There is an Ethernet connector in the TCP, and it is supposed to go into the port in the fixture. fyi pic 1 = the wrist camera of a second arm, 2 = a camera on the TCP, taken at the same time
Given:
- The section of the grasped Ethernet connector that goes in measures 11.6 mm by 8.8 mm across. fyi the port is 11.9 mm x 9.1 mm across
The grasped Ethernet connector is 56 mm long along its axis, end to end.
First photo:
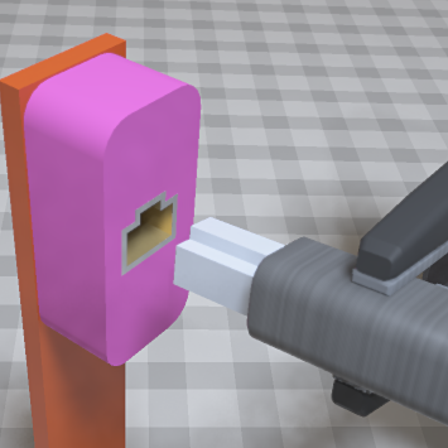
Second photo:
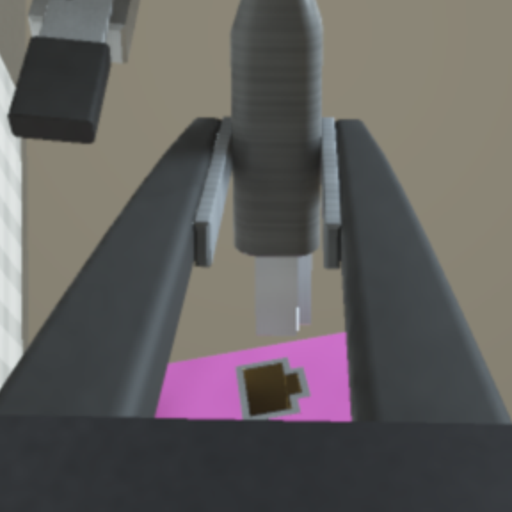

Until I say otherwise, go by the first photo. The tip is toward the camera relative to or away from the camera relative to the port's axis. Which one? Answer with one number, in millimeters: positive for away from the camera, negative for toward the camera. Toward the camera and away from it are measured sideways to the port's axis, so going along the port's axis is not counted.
-4.2

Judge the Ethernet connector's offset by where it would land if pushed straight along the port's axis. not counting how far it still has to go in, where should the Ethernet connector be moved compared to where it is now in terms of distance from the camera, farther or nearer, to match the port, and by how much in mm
farther, 4.2 mm

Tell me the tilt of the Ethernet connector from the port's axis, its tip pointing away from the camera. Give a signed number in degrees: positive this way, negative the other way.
4

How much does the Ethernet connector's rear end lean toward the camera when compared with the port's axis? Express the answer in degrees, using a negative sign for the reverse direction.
4

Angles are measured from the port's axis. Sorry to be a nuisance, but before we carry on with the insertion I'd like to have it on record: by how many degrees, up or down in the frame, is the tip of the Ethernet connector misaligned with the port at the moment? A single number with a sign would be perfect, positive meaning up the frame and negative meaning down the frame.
-4°

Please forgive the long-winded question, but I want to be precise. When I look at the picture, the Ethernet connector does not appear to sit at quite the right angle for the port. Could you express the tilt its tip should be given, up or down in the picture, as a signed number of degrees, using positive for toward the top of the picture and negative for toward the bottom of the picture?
+4°

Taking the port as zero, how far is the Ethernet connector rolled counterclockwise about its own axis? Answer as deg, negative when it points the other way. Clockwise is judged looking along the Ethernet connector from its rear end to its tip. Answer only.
-10

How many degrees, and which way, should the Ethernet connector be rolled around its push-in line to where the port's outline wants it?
10° counterclockwise.
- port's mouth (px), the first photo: x=149, y=234
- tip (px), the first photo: x=196, y=252
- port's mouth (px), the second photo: x=266, y=388
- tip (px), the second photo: x=277, y=315
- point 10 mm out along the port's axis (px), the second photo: x=260, y=337
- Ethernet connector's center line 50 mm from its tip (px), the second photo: x=277, y=23
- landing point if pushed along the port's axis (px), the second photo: x=284, y=375
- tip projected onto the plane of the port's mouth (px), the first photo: x=140, y=224
